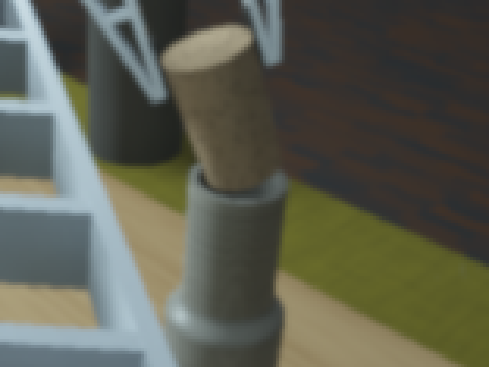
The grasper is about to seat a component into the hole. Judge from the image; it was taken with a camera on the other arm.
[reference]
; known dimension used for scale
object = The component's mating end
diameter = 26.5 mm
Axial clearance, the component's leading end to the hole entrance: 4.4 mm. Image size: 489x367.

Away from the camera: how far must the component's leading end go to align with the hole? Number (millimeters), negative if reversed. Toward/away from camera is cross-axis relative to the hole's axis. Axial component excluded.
1.0
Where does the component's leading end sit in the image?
(244,168)
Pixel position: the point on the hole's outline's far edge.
(241,160)
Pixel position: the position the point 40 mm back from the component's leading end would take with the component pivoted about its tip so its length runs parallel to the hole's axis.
(254,48)
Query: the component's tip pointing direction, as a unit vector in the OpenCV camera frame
[0.34, 0.88, 0.33]
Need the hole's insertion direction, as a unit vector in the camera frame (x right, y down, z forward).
[-0.01, 0.94, 0.34]
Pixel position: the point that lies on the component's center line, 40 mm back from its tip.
(209,56)
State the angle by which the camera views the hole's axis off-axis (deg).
63 degrees
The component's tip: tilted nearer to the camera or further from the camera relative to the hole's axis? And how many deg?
Further, 5 degrees
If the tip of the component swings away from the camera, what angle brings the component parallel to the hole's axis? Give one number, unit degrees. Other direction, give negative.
-5
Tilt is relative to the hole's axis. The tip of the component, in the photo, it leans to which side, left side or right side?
right
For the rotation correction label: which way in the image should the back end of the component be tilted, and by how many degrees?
Right, 20°
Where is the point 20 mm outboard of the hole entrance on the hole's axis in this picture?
(244,121)
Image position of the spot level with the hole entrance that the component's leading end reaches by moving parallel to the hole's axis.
(243,180)
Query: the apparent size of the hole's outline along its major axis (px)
85 px
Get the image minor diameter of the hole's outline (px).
39 px
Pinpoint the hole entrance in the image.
(239,179)
